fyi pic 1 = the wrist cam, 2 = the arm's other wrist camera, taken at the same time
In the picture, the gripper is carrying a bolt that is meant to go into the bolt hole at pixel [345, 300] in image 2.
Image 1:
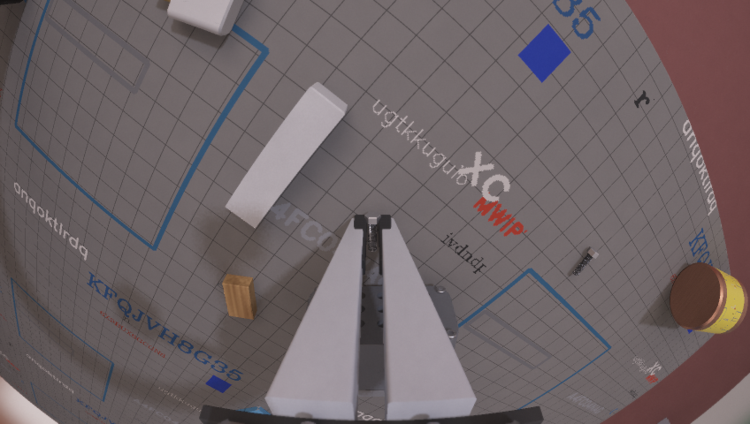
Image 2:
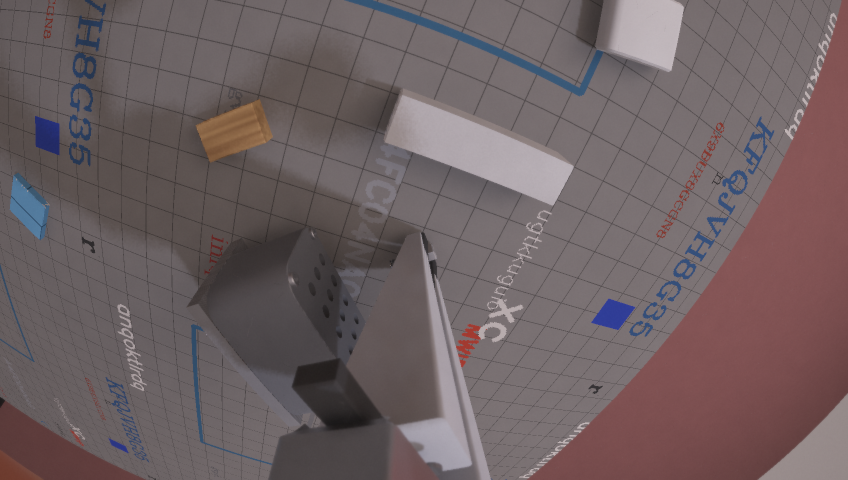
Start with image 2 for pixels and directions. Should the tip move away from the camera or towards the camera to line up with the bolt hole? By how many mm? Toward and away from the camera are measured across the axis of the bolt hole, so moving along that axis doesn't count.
5.2 mm towards

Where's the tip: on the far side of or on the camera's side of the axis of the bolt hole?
far side

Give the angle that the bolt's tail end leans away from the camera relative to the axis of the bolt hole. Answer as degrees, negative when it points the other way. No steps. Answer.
2
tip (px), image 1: [372, 249]
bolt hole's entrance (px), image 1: [382, 295]
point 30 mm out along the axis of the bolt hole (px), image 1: [382, 254]
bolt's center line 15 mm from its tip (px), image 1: [372, 226]
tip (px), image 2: [391, 265]
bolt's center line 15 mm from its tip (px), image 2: [420, 255]
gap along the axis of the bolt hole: 26.3 mm
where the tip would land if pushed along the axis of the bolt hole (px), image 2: [343, 280]
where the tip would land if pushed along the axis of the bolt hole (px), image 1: [372, 285]
